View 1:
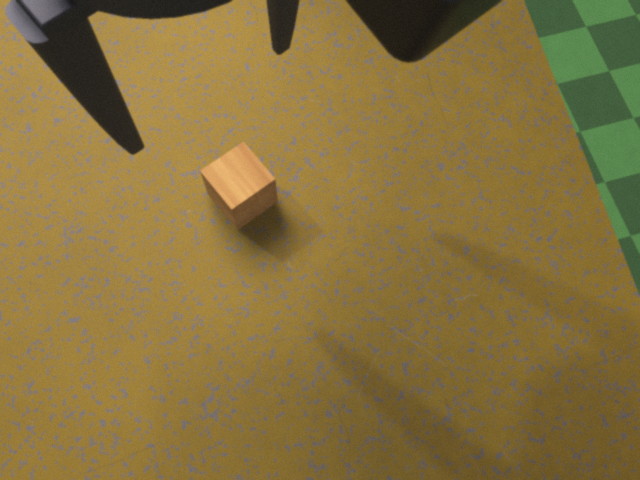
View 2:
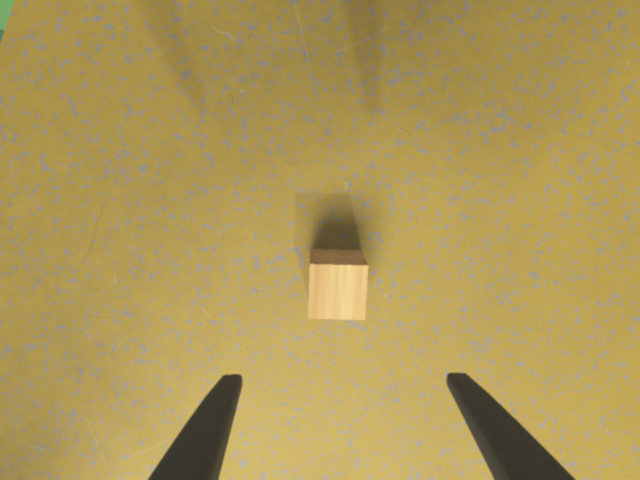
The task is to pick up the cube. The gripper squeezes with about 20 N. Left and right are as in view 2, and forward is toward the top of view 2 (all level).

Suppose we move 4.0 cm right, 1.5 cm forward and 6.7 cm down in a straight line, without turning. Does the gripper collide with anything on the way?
Yes.
